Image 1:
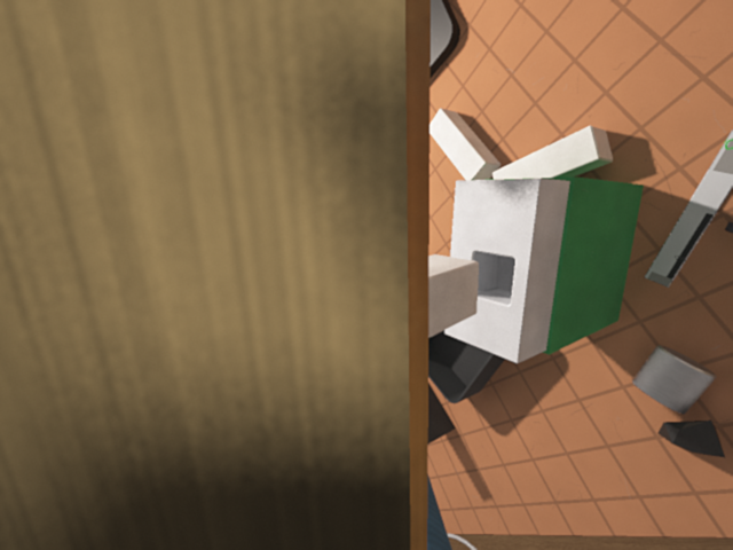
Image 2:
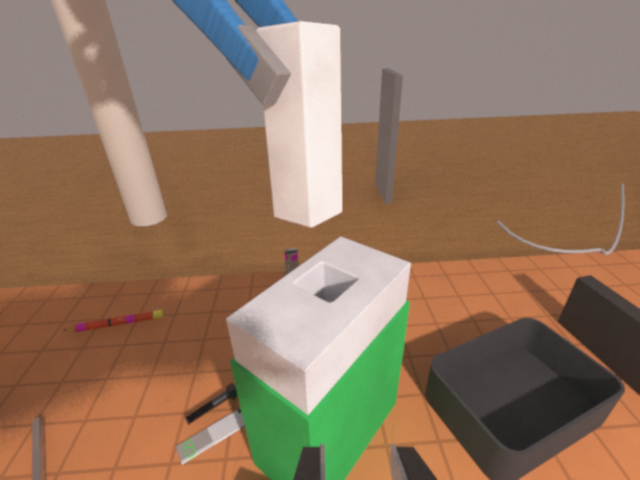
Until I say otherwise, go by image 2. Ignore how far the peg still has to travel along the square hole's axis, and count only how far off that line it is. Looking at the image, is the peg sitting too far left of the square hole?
Yes
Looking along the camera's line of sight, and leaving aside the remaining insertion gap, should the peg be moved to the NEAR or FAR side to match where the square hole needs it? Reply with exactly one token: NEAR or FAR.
NEAR
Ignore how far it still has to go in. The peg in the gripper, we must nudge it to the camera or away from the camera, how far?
To the camera, 2.5 mm.
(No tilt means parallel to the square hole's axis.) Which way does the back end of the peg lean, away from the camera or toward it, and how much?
Away from the camera, 7 degrees.
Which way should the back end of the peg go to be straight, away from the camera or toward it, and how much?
Toward the camera, 7 degrees.
